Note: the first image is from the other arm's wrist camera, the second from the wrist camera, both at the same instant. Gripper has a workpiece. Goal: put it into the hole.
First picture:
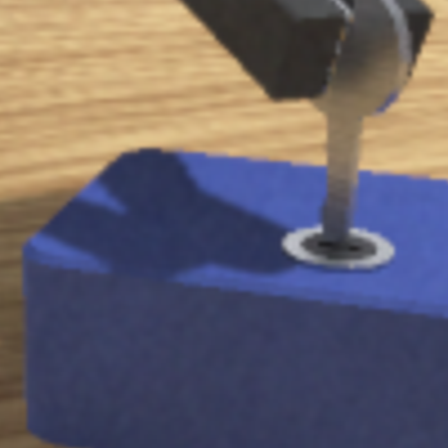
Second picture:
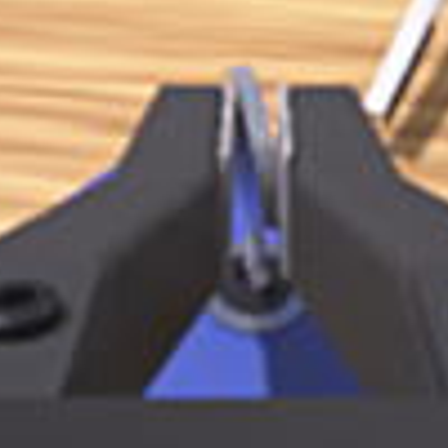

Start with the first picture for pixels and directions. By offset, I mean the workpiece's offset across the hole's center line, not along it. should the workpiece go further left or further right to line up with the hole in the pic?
further right

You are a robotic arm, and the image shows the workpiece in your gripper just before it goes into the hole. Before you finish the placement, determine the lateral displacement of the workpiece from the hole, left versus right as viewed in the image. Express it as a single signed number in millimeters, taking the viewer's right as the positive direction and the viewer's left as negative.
-1.1 mm

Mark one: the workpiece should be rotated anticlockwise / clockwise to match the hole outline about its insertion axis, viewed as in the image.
anticlockwise

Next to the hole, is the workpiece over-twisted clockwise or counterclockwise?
clockwise

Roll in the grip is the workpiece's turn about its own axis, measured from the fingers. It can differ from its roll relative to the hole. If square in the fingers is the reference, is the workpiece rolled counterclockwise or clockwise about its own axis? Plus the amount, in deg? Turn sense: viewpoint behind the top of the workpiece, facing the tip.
Can't tell exactly from this view: somewhere between 0 deg and 28 deg counterclockwise. I'd look again from closer, or from another side.

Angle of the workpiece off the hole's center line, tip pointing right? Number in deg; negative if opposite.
0

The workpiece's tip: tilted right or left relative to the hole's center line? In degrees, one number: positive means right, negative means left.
0

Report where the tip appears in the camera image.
(332, 241)

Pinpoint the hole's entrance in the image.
(339, 246)

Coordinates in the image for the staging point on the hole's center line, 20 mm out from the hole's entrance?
(347, 128)

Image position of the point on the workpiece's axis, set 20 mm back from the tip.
(342, 122)

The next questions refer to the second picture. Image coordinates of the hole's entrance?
(255, 283)

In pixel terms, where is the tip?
(257, 287)

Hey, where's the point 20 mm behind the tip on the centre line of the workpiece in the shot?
(254, 206)

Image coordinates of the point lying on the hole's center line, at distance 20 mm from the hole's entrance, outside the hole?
(255, 199)

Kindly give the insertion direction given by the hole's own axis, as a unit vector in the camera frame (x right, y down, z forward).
[0.00, 0.73, 0.69]

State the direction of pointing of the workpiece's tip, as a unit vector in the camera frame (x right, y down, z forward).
[0.03, 0.71, 0.70]

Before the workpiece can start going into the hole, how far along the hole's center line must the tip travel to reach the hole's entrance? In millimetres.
0.5 mm

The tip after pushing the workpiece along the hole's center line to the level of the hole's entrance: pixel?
(257, 289)

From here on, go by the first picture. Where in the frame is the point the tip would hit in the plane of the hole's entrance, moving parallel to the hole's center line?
(332, 244)
